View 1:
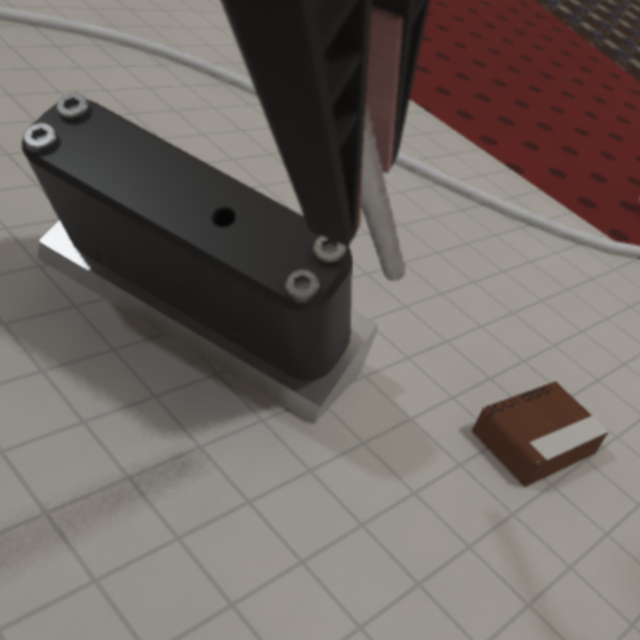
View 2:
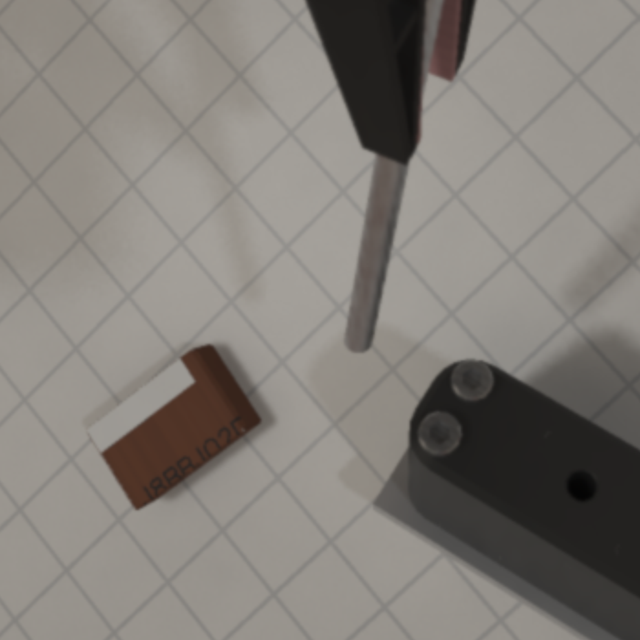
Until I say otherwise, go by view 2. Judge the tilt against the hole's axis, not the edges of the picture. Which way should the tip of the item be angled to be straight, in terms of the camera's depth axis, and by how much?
Away from the camera, 14°
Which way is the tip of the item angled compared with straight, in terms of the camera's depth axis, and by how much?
Toward the camera, 14°
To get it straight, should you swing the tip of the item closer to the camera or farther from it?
farther
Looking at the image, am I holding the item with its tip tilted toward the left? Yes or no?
Yes
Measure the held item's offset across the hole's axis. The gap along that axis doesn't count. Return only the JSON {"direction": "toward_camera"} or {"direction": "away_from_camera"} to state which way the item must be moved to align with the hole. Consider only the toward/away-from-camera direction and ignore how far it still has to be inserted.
{"direction": "toward_camera"}
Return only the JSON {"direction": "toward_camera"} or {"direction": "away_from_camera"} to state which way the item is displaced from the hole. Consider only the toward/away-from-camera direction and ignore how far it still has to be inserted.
{"direction": "away_from_camera"}
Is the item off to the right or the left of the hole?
It's off to the left.
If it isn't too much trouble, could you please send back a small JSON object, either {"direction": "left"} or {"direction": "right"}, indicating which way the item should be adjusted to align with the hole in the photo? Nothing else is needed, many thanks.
{"direction": "right"}
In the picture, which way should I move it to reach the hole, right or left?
right
